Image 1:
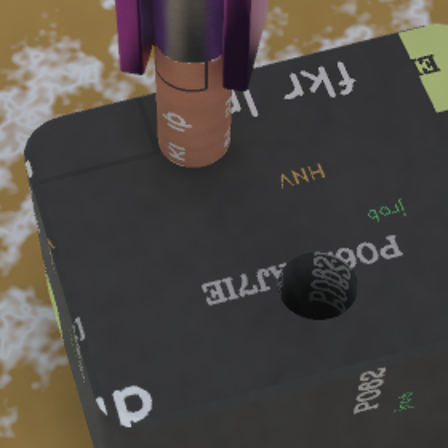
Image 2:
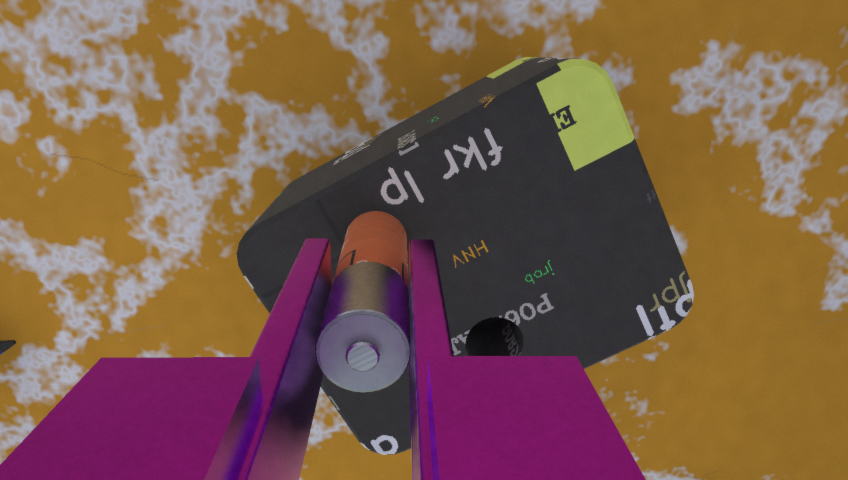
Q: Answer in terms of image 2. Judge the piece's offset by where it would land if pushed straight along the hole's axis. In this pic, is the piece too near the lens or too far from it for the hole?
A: Too near
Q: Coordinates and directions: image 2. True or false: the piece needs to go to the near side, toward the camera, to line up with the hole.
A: False
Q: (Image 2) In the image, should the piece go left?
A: No
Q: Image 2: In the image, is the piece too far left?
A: Yes
